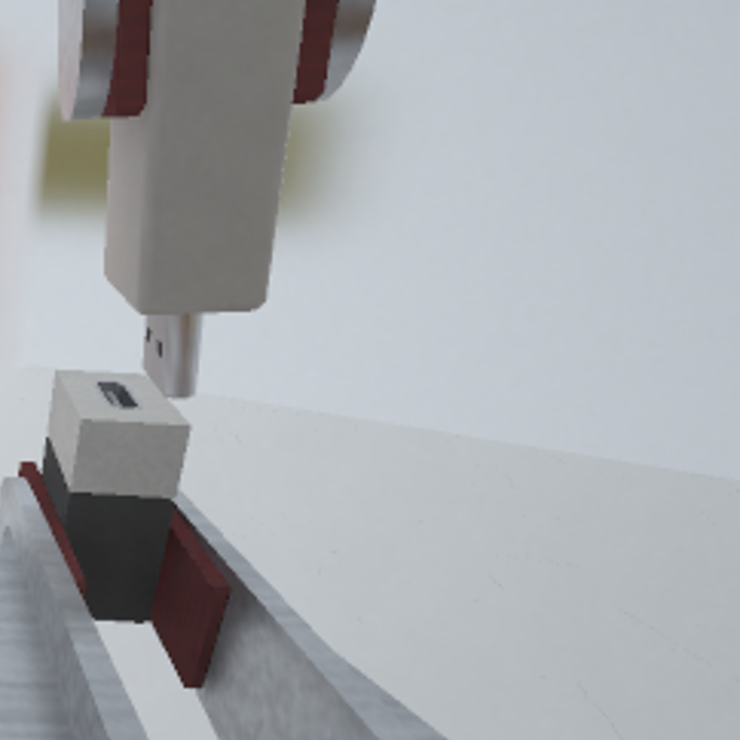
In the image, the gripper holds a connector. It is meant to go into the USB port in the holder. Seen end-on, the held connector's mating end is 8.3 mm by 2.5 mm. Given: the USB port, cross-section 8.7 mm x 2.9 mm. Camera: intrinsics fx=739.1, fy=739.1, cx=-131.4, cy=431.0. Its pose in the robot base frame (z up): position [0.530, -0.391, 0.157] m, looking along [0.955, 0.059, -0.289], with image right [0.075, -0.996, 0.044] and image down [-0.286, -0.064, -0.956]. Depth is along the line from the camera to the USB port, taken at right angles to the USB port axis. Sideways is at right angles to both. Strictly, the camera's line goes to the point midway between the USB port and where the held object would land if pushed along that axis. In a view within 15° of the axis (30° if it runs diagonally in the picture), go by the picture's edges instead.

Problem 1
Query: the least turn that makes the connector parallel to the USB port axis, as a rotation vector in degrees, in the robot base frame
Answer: [6, 0, 1]

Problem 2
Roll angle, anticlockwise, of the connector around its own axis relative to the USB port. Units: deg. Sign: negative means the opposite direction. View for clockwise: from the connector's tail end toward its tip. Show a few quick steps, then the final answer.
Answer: Across its tip, its midline runs from (150, 382) to (184, 381)
Matched to the USB port, that would run from (151, 382) to (184, 381)
So it's rolled about 2° clockwise
=> -2

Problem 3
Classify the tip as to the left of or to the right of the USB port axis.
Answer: right

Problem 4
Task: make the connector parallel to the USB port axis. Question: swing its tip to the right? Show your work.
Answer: Tip at (167, 381)
20 mm back along its center line: (190, 102)
If it were straight, that would be at (222, 101)
The difference has a component of 32.0 px to the left
At about 15.92 px/mm, that's 32.0 / 15.92 = 2.0 mm
Its tail end leans asin(2.0 / 20) = 6° that way, so its tip points to the right
=> no

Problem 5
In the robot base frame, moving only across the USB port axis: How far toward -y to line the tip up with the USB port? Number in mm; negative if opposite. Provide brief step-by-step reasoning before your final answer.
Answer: Move to the right ≈ -4.1 mm, along [-0.29, -0.96, -0.03]
Move further from the camera ≈ 20.7 mm, along [0.95, -0.29, 0.09]
y: -4.1 × -0.96 + 20.7 × -0.29 = -2.1 mm
=> 2.1

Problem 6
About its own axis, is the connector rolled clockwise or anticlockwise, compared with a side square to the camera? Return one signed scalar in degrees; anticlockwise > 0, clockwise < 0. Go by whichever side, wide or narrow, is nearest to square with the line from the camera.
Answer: 15

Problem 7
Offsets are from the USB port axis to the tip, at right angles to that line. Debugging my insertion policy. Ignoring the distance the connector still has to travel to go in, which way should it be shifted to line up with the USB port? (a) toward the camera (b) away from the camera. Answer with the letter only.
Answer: b

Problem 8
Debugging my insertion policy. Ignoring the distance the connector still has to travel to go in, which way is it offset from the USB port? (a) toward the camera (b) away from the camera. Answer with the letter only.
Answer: a

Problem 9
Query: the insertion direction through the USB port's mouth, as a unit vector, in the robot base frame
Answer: [0.10, 0.00, -1.00]

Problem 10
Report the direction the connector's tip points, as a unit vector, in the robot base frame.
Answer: [0.10, -0.11, -0.99]
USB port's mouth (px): (116, 394)
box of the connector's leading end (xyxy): [142, 365, 194, 400]
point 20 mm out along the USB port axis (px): (149, 202)
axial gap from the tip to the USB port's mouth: 8.3 mm
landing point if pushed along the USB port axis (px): (148, 477)
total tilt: 6 deg
